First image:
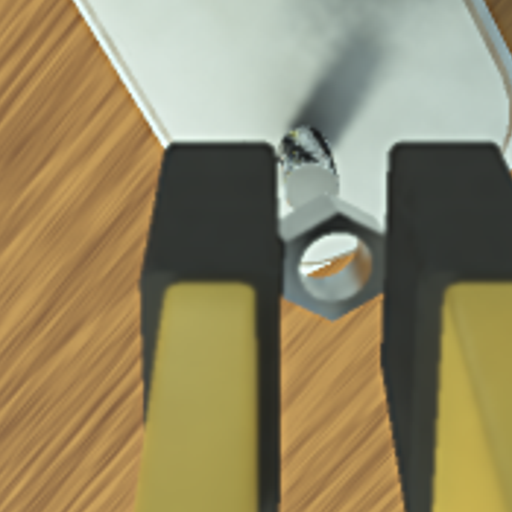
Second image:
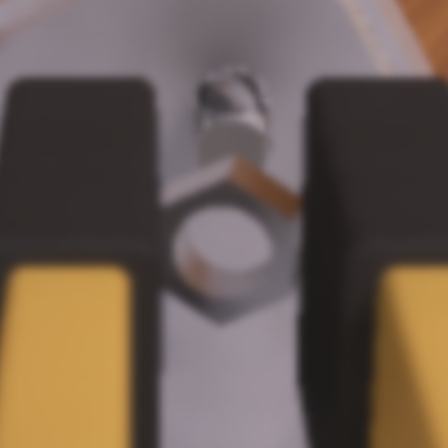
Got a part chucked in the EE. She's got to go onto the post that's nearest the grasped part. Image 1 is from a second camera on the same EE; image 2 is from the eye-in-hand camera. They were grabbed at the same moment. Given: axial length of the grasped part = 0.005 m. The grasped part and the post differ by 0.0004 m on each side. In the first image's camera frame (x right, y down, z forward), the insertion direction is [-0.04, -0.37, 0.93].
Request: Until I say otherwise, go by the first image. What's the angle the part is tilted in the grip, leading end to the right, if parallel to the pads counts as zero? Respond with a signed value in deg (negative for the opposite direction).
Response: -11
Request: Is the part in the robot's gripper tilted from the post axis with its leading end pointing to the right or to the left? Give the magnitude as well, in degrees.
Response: left, 9°
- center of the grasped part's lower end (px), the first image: [322, 245]
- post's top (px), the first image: [311, 189]
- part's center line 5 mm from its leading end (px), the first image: [335, 267]
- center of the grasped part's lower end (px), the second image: [234, 226]
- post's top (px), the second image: [232, 150]
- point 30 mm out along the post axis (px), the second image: [237, 317]
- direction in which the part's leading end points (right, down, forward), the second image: [0.20, -0.34, 0.92]
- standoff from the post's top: 15.0 mm
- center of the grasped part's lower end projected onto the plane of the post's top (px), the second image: [232, 151]
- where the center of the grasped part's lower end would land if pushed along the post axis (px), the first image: [311, 188]
